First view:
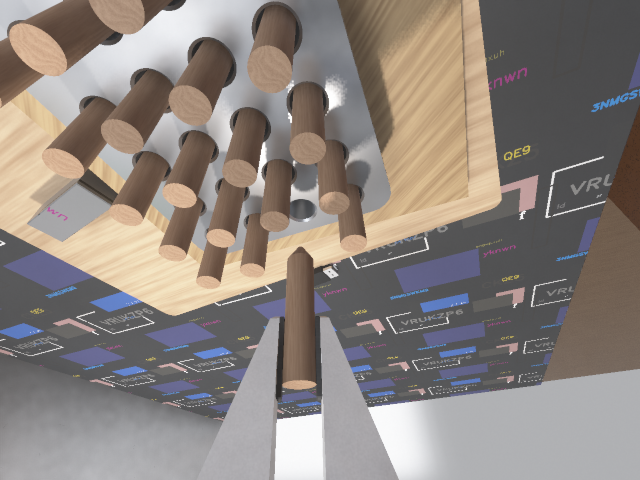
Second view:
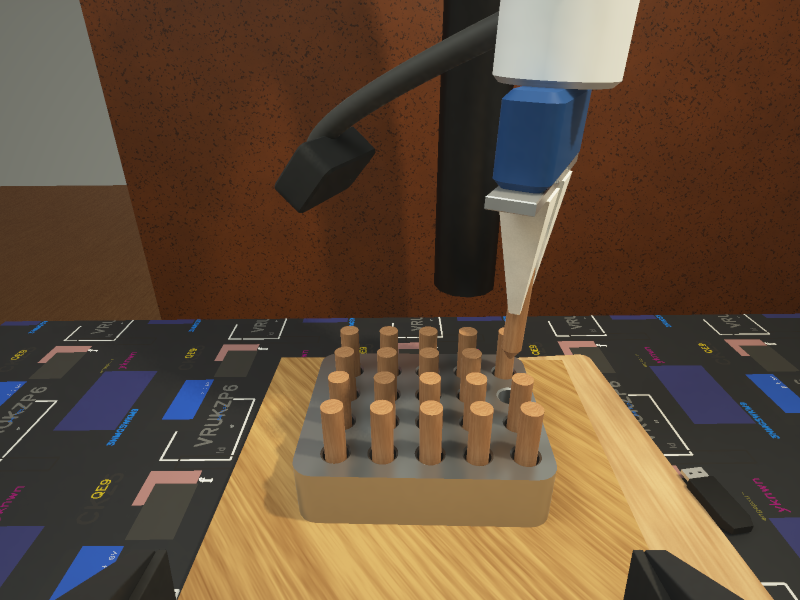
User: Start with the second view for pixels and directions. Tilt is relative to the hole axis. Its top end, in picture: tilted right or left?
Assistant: right
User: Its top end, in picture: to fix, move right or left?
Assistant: left
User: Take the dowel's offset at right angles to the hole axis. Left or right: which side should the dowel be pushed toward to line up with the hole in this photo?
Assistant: right
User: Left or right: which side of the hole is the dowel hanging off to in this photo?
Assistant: left
